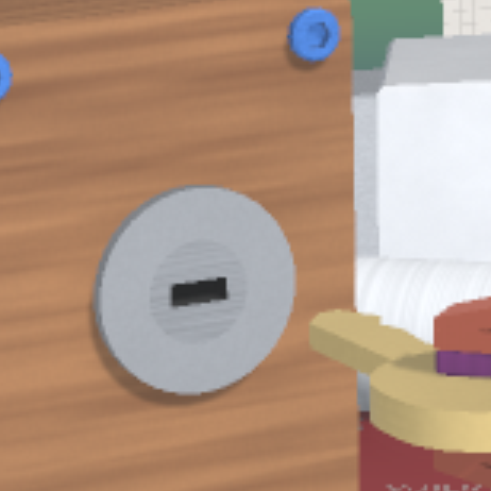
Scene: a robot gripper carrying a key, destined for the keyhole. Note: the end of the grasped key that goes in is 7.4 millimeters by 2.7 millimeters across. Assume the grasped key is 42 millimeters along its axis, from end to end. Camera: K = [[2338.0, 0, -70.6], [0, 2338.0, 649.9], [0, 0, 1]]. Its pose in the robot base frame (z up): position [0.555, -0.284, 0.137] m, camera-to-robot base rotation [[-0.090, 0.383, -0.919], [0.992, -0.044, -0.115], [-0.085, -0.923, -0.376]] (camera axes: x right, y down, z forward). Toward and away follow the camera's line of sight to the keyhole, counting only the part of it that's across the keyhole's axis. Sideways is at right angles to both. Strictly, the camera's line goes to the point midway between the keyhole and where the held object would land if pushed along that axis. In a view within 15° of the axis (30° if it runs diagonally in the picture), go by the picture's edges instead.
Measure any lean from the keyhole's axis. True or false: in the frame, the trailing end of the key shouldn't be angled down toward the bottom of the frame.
False

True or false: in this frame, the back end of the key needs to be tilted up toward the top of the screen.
False

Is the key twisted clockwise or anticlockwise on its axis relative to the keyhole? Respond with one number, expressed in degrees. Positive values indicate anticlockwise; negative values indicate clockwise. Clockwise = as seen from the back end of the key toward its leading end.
0

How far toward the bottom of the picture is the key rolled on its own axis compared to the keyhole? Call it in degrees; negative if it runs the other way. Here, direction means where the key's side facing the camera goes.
0

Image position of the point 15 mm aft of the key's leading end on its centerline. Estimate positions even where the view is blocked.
(400, 355)

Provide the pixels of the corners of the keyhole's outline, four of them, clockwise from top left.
(169, 285), (226, 276), (227, 299), (170, 308)

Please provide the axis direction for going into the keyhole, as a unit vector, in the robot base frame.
[-0.94, -0.35, 0.00]

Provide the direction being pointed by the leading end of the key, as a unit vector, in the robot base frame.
[-0.91, -0.41, 0.00]

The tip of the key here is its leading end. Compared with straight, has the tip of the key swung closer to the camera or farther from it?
closer

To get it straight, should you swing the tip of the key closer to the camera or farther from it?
farther

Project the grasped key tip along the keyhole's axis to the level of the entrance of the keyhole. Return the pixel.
(139, 224)

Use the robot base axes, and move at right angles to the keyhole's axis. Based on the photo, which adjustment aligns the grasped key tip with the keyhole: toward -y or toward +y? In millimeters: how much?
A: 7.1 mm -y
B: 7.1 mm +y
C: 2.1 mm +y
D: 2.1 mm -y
B

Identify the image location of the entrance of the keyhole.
(198, 292)

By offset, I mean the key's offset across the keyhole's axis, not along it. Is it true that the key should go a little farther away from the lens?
Yes

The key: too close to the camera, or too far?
Too close

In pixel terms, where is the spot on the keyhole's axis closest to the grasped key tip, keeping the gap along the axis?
(396, 403)

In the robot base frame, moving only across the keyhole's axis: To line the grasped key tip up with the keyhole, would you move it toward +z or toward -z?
-z

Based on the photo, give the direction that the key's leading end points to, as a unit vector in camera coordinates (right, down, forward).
[-0.32, -0.33, 0.89]

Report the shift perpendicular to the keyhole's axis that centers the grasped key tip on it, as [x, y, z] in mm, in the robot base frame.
[-2.6, 7.1, -9.8]
